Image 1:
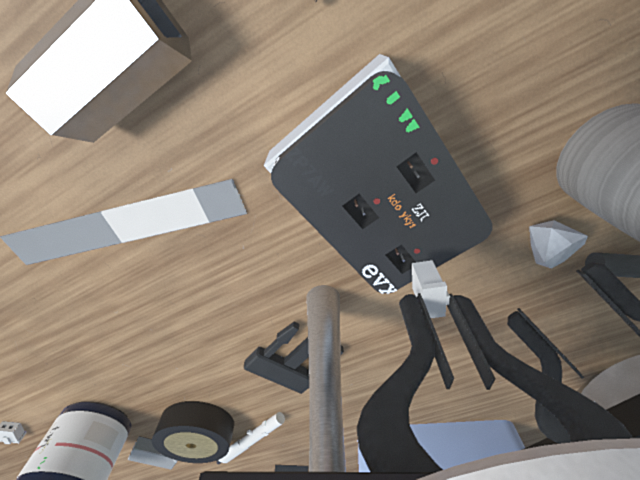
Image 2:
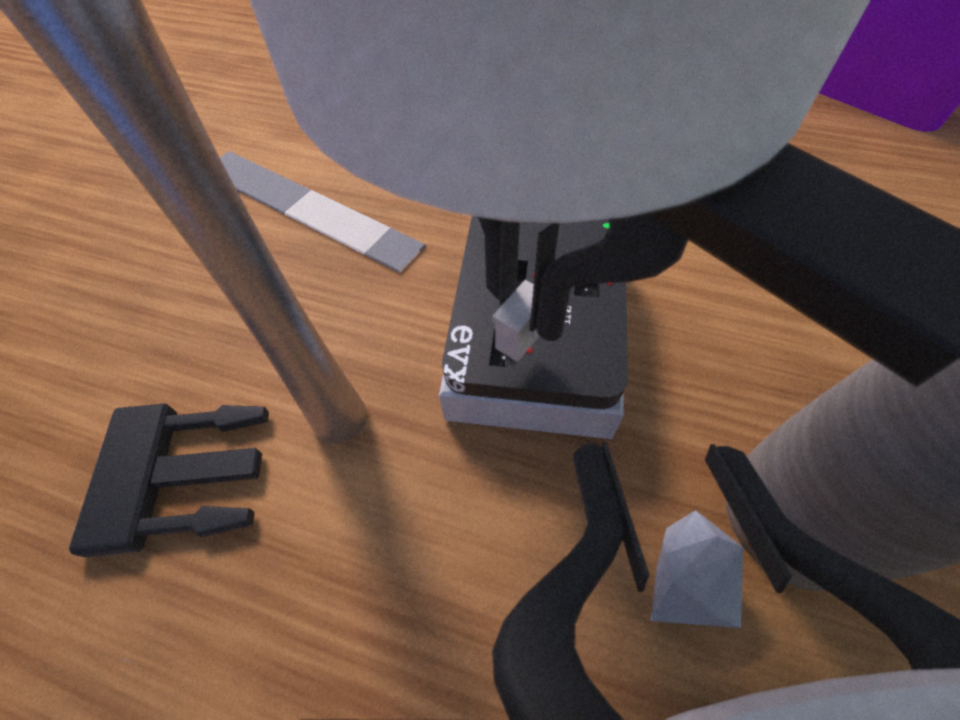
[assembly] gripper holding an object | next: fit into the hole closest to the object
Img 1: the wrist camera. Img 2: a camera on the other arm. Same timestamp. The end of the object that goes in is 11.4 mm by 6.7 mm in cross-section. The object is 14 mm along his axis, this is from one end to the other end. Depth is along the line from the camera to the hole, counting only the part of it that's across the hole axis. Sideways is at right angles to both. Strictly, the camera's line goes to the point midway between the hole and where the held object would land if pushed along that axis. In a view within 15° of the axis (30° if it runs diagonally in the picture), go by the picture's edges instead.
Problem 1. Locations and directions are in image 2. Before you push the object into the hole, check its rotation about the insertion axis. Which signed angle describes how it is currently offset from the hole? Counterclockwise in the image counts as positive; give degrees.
-29°

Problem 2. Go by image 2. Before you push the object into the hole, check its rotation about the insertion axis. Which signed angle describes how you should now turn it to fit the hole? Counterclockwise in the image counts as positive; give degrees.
+29°

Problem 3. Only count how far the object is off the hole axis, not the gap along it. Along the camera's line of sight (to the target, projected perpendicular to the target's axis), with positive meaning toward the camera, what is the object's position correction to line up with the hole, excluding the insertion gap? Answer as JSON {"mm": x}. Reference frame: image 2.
{"mm": -3.2}

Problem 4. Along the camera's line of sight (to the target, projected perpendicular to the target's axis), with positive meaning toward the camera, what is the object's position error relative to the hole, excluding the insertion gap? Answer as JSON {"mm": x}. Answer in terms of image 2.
{"mm": 3.2}

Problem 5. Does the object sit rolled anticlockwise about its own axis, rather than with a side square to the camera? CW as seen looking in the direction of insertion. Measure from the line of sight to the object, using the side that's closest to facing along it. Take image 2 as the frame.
No

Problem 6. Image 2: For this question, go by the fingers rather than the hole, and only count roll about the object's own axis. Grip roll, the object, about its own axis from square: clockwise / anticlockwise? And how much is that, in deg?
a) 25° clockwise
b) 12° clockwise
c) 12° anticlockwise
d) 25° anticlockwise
c
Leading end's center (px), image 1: [421, 274]
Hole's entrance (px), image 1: [401, 259]
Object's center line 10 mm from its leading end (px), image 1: [430, 294]
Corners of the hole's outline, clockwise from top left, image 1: [384, 254], [401, 244], [418, 264], [401, 274]
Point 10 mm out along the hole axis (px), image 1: [408, 277]
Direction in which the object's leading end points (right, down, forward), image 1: [-0.01, -0.54, 0.84]
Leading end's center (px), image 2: [519, 339]
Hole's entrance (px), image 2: [504, 348]
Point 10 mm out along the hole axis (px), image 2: [505, 326]
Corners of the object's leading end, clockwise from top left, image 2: [521, 318], [543, 331], [517, 362], [495, 348]
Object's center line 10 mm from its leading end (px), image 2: [521, 315]
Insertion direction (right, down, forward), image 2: [0.03, 0.52, 0.85]
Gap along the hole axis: 8.9 mm
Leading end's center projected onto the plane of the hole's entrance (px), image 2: [518, 358]
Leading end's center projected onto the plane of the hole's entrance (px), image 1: [415, 259]
